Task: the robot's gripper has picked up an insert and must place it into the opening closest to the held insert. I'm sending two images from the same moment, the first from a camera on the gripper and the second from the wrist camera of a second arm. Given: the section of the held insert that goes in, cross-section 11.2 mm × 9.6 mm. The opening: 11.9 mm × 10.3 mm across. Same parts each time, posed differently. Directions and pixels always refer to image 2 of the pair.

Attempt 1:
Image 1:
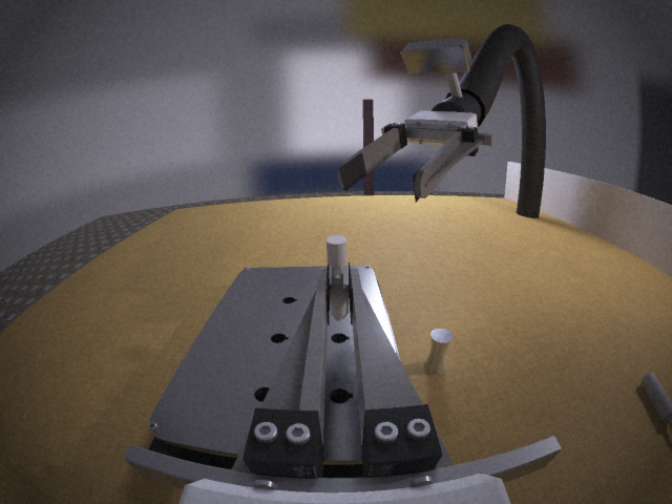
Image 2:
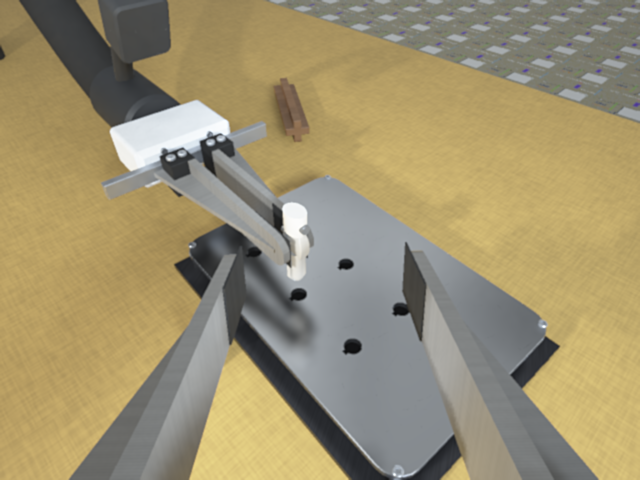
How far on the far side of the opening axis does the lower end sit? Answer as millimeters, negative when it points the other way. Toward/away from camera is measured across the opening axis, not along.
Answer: 0.0
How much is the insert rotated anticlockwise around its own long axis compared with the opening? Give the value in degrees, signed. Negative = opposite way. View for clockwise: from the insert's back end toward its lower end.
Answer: 0
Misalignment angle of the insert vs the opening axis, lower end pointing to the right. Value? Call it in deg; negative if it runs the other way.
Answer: 0
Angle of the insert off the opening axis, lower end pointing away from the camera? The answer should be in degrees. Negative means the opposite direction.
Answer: 0
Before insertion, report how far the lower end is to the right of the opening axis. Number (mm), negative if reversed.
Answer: 0.0

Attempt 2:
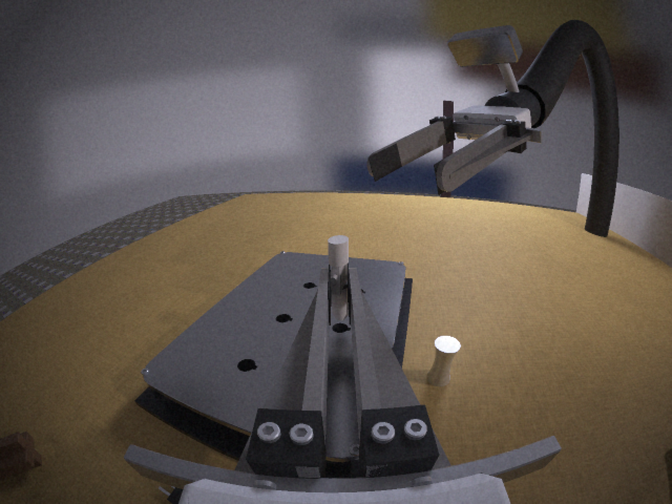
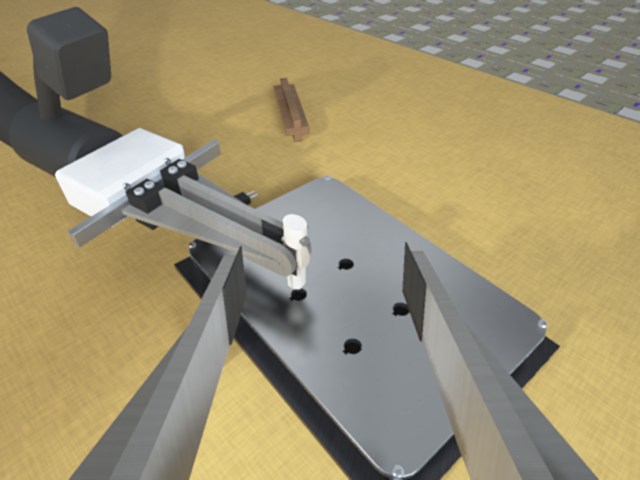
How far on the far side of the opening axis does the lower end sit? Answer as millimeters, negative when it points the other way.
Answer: 0.2
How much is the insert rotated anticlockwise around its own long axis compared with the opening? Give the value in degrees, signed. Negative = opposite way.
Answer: 0
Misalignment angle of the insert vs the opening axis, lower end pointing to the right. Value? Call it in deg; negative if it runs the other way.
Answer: 0
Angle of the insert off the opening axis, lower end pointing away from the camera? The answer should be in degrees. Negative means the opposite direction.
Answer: 0
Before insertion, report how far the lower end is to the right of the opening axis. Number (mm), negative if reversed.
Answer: -0.2
